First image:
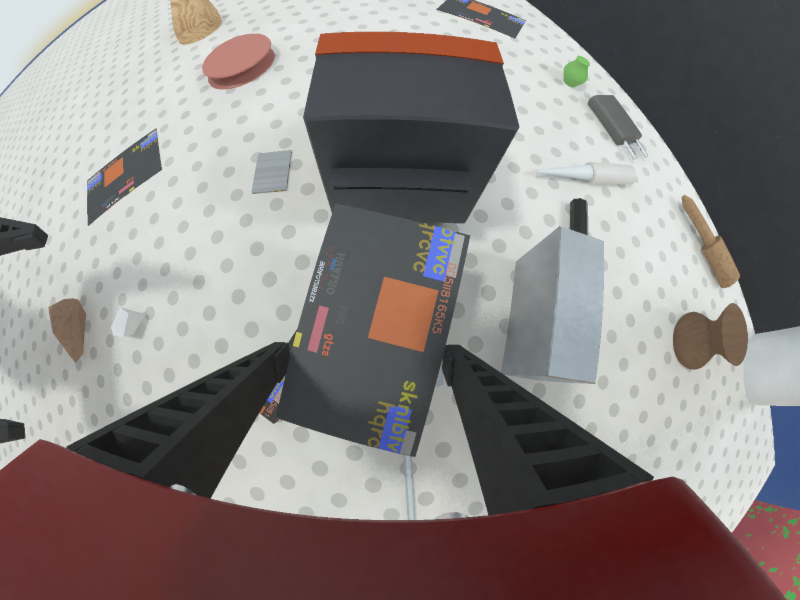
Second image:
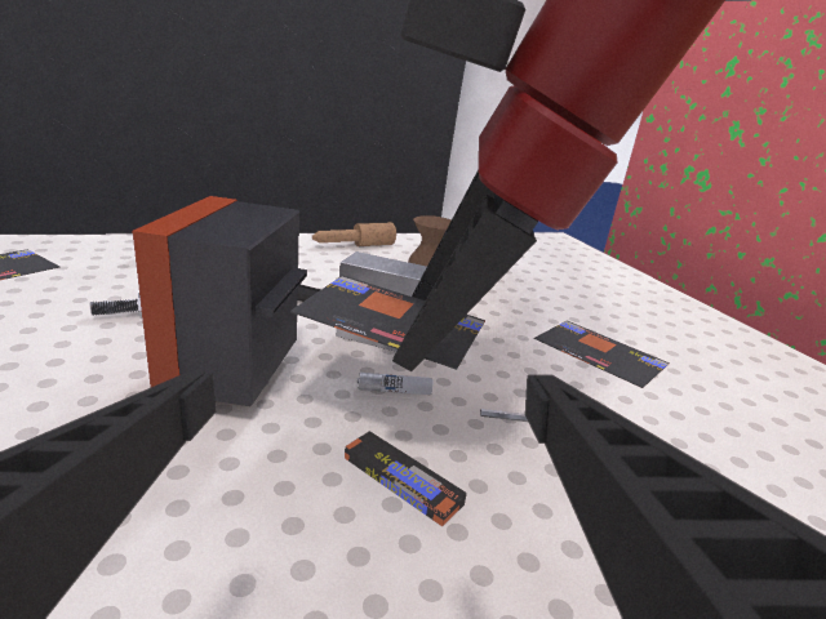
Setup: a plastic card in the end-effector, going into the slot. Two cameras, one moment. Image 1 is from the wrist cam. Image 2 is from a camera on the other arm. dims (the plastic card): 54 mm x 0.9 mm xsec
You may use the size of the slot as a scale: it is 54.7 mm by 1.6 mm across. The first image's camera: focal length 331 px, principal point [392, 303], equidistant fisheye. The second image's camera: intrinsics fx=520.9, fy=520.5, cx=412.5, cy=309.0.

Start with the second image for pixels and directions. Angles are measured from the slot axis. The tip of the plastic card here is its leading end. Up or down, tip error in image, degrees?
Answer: Up 9°
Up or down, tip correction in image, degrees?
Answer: Down 9°
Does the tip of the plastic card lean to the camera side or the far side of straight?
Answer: It leans to the far side, by 12°.
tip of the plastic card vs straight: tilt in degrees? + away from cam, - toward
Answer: +12°
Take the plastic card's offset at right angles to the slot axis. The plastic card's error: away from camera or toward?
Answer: Toward the camera.
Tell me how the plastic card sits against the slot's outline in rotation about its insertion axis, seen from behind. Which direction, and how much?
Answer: Counterclockwise, 2 degrees
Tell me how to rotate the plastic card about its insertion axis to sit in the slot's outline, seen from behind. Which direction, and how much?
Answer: Clockwise, 2 degrees
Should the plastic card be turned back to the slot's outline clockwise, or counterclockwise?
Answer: clockwise
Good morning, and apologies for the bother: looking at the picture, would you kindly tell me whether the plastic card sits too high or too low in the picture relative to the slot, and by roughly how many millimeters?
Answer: Too high, by 1.8 mm
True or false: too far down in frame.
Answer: False
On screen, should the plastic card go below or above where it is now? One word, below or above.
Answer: below
